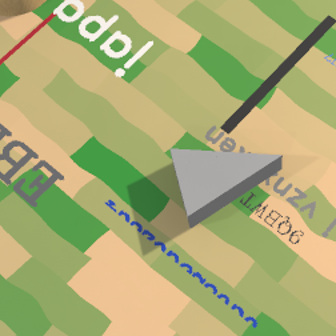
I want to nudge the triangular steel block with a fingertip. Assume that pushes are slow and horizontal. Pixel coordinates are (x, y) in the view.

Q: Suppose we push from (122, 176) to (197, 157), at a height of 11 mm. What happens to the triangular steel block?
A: It slides, and turns clockwise by about 35° (seen from above).
